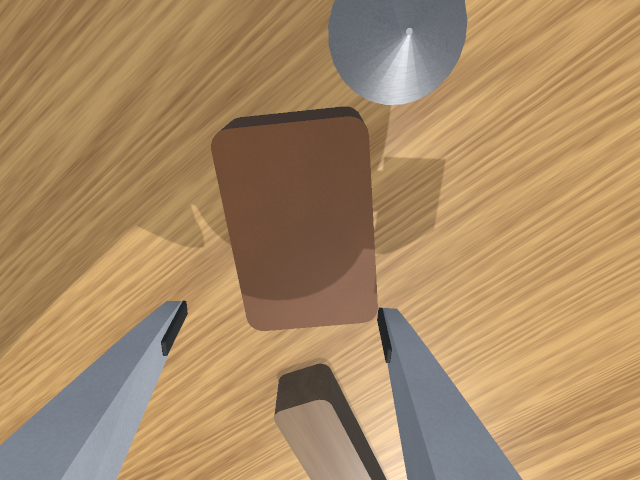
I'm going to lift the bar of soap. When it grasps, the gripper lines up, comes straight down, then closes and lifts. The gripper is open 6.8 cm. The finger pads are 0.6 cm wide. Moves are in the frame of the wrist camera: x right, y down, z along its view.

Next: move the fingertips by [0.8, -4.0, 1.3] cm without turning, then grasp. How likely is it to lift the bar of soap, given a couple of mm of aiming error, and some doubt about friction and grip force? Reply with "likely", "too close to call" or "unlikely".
likely

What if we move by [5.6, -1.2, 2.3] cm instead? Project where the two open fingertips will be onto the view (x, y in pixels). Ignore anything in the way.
[341, 267] and [505, 273]
